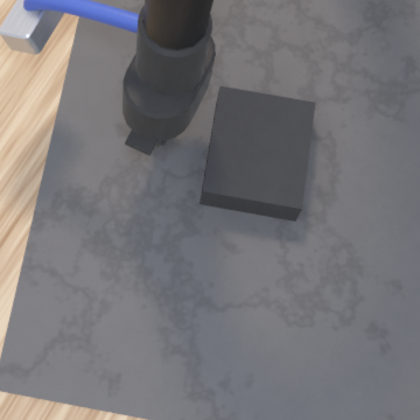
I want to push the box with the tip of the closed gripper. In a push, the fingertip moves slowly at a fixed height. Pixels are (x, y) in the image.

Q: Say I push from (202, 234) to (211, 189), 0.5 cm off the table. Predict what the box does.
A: It slides, and turns clockwise by about 15° (seen from above).
